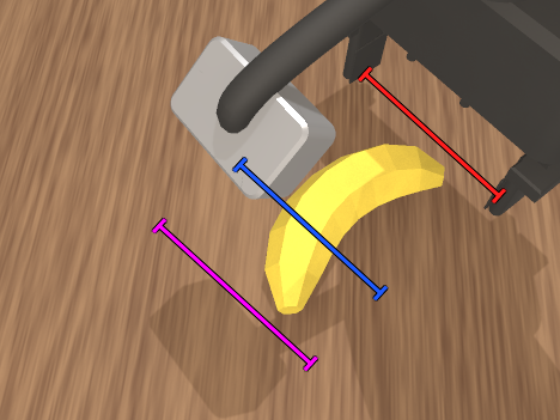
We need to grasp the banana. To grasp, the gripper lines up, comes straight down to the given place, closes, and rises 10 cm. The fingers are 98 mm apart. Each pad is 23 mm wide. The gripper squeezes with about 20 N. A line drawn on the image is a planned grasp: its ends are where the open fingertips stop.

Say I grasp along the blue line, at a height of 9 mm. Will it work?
Yes
